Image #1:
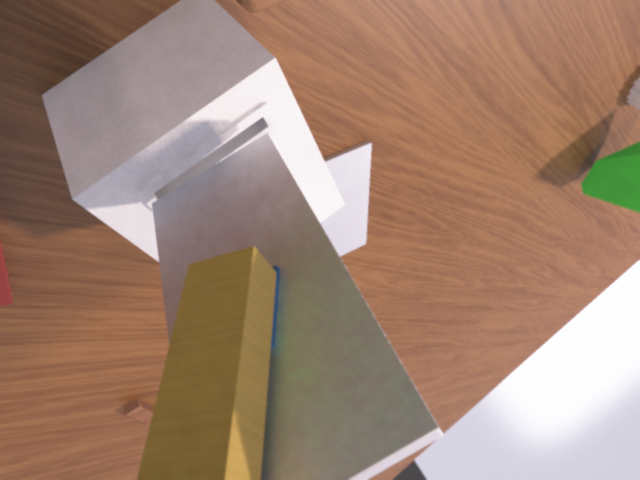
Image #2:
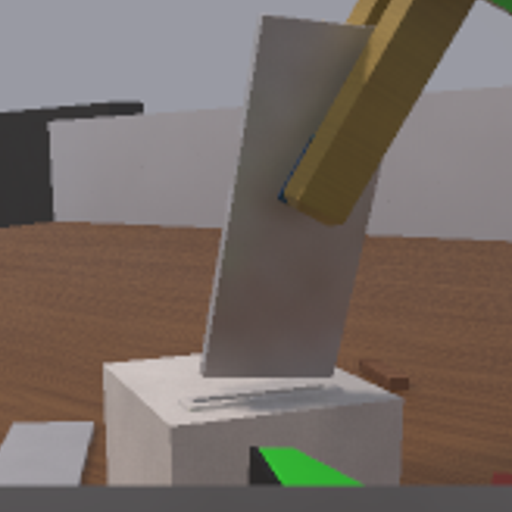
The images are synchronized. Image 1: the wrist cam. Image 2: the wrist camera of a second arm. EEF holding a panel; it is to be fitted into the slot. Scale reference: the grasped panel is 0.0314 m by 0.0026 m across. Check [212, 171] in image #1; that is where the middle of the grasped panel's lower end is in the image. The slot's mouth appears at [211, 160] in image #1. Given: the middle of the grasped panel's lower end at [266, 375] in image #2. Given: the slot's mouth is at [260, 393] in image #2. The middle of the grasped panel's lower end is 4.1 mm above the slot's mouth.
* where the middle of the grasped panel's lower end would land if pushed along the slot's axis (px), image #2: [266, 393]

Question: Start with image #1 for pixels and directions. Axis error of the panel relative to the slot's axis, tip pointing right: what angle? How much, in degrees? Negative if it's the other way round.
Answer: 7

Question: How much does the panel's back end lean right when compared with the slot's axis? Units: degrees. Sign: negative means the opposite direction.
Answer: -7
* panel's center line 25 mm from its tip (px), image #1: [234, 237]
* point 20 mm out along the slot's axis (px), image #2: [260, 305]

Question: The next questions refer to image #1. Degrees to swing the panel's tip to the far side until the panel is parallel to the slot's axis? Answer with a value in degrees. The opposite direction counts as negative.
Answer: -10

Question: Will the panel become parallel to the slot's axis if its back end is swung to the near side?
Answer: no
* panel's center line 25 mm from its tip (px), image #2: [287, 268]
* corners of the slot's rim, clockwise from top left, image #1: [151, 195], [263, 116], [268, 126], [160, 203]
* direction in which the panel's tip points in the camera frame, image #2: [-0.11, 0.91, 0.40]

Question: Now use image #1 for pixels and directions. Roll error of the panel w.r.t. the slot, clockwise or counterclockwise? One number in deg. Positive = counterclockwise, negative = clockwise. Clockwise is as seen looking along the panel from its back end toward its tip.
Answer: 0
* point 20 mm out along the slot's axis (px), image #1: [244, 211]
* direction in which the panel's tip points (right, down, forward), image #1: [-0.34, -0.62, 0.71]
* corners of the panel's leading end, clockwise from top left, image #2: [198, 373], [327, 373], [332, 378], [202, 377]
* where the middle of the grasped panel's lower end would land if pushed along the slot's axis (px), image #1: [206, 161]
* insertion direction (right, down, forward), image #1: [-0.50, -0.65, 0.57]
